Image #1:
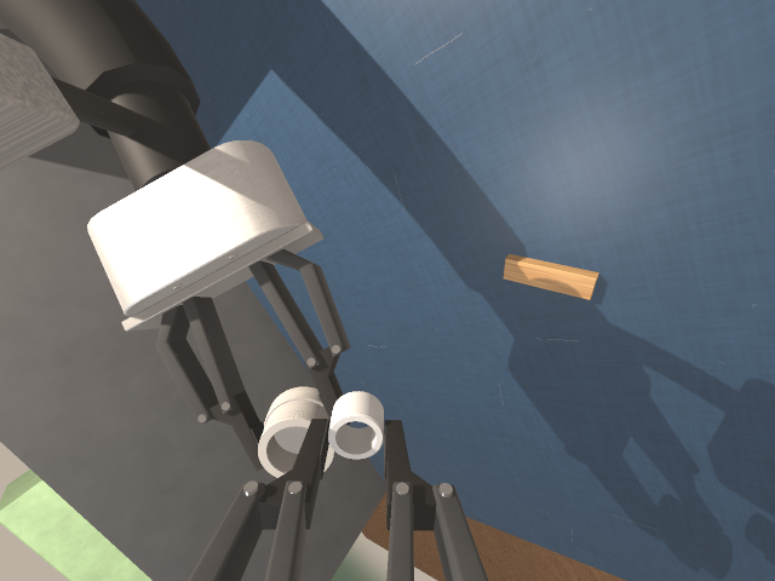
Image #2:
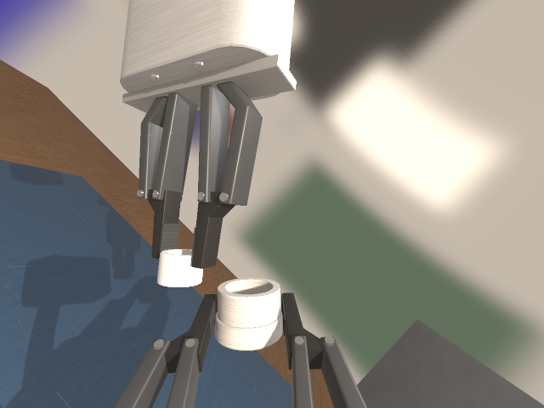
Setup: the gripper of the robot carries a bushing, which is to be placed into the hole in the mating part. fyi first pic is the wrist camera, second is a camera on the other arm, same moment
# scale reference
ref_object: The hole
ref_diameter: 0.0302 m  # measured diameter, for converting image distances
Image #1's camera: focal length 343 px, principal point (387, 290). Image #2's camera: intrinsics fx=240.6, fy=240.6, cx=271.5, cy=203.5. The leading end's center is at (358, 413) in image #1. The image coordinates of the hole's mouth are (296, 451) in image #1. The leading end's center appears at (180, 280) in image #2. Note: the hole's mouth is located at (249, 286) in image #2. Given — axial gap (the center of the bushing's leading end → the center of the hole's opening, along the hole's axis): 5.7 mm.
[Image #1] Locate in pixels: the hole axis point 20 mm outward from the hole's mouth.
(288, 482)
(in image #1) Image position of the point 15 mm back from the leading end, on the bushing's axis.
(356, 435)
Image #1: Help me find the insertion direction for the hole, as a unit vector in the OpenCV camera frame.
[-0.08, -0.27, 0.96]
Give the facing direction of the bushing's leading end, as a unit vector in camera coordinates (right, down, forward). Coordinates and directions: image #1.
[-0.02, -0.32, 0.95]
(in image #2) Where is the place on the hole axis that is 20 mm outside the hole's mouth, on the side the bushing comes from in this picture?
(249, 254)
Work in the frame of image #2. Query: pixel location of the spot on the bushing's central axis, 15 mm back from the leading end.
(182, 255)
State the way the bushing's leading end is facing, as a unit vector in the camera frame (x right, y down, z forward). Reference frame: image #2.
[-0.08, 1.00, -0.05]
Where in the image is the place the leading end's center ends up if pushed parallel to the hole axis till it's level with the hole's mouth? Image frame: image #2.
(180, 290)
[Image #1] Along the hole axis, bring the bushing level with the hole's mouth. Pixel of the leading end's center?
(358, 406)
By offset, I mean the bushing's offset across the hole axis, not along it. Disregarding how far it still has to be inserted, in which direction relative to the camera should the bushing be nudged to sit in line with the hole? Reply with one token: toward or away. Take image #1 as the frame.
away
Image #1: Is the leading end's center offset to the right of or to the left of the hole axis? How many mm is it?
Right, 28.0 mm
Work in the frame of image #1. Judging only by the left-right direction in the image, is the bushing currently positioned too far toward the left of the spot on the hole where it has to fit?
No
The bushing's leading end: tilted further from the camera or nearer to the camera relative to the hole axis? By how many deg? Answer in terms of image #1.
Nearer, 4°
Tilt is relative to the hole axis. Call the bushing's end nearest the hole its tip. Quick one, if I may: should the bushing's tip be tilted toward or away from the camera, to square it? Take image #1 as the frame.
Away
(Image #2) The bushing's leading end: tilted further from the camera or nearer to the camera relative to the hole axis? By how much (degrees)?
0°
